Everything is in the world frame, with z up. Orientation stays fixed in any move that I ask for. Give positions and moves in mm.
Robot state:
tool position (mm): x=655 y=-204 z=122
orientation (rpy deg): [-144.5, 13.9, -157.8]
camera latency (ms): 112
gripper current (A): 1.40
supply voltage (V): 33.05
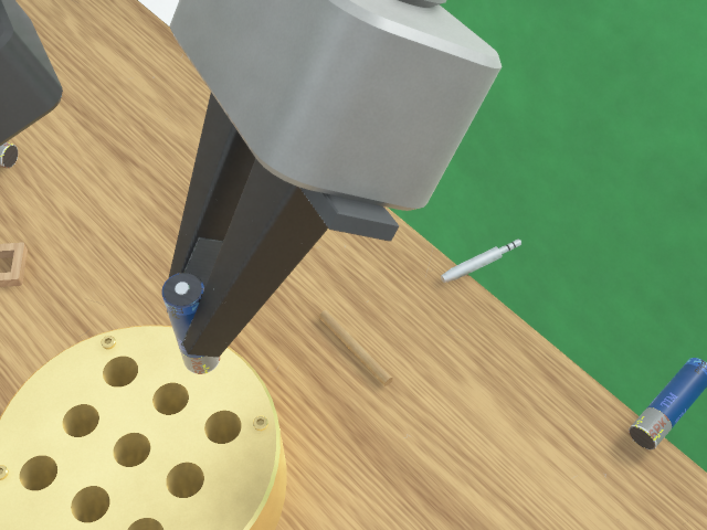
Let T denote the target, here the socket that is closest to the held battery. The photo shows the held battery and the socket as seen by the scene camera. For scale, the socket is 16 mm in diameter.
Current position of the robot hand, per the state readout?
x=655 y=-204 z=122
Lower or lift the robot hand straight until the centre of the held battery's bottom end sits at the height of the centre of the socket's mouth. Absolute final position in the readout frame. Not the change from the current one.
x=655 y=-204 z=63
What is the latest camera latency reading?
112 ms
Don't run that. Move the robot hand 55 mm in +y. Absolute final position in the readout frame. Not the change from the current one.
x=655 y=-149 z=122
